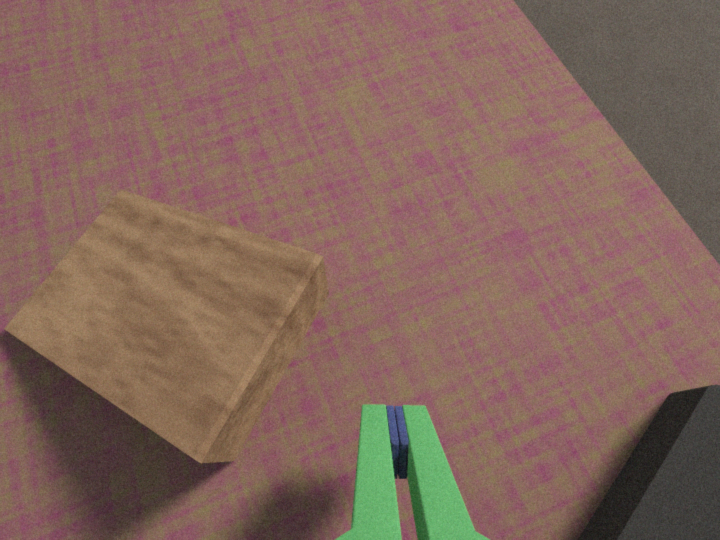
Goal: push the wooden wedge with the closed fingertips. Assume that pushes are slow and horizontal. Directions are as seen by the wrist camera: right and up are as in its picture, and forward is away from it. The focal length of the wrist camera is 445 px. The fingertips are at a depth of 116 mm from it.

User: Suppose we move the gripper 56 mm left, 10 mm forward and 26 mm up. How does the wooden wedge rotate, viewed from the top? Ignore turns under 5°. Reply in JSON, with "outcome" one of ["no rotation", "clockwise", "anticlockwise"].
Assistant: {"outcome": "no rotation"}
